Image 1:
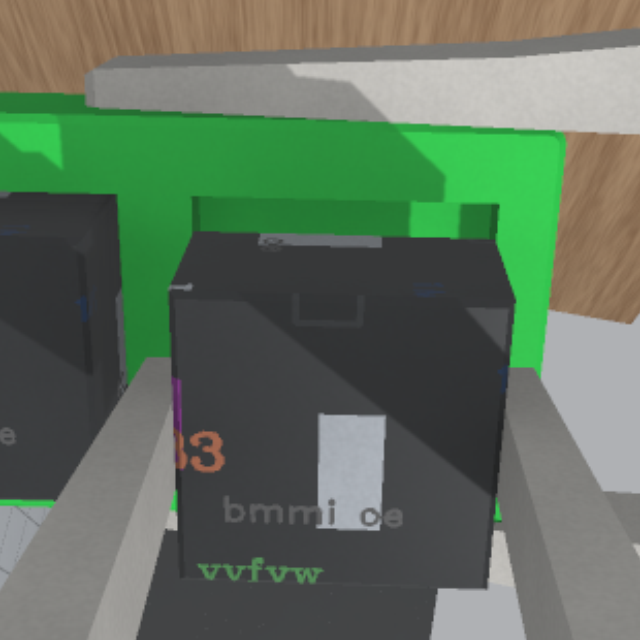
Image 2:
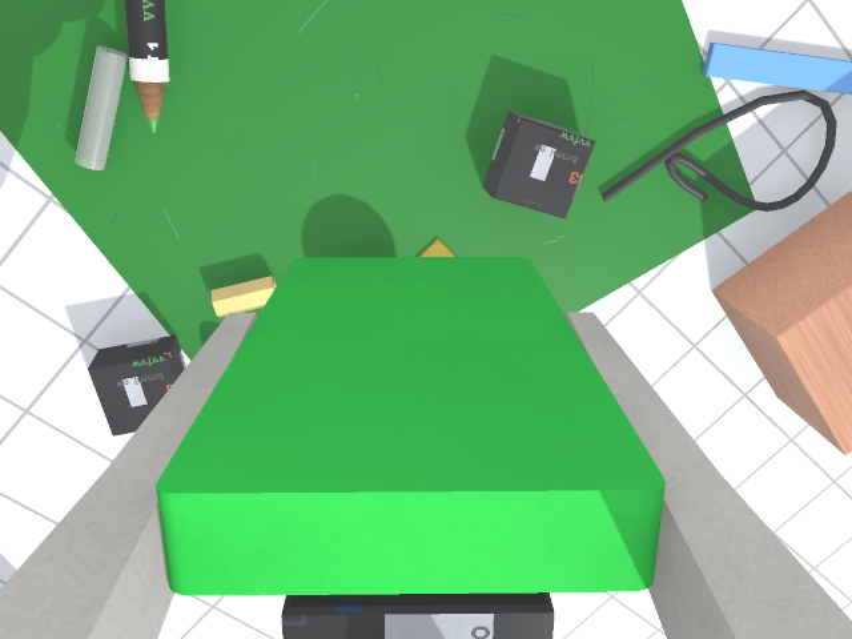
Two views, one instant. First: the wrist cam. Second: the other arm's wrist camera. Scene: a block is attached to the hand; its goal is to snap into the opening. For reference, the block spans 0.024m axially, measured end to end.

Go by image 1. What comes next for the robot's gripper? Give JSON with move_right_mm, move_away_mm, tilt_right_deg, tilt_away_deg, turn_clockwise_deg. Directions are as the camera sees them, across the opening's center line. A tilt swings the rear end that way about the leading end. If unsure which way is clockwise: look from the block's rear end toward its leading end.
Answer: {"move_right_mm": 0.0, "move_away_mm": 0.0, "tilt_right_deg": 0, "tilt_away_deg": 0, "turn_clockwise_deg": 0}
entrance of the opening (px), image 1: [340, 342]
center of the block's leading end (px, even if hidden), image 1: [340, 370]
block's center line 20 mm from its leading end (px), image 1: [337, 434]
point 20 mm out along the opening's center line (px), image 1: [338, 399]
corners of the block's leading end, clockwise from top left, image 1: [201, 235], [487, 243], [466, 492], [207, 484]
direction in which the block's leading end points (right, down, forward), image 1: [0.04, -0.43, 0.90]
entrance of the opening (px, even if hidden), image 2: [417, 476]
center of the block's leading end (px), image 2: [417, 528]
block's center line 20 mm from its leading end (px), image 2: [417, 622]
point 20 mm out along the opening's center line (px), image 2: [417, 575]
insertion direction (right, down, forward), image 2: [0.00, -0.95, -0.32]
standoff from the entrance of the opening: 10.2 mm
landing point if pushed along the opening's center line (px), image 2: [417, 476]
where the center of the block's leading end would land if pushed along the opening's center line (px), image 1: [340, 342]
